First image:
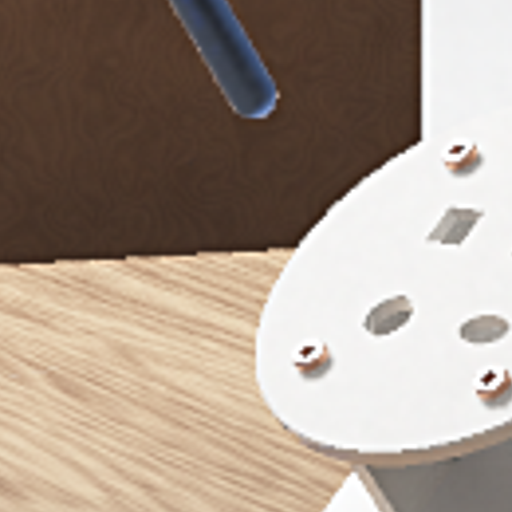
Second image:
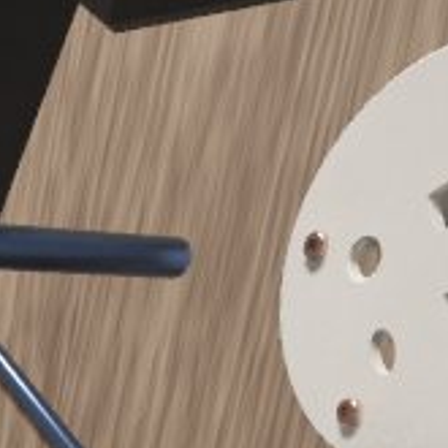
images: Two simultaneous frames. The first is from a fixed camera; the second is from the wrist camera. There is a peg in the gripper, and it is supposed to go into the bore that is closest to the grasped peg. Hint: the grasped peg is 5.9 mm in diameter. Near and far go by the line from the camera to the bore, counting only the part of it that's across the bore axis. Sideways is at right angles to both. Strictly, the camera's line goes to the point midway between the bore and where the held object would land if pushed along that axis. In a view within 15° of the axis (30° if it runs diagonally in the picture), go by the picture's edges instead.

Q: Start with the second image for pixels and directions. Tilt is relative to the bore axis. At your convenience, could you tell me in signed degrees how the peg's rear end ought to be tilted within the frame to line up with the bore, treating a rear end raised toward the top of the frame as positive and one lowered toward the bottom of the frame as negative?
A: -3.5°
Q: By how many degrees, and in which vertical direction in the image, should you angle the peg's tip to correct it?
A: 3.5° up
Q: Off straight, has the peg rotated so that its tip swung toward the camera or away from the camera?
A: Away from the camera
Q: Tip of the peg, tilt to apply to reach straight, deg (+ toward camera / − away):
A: 2.1°
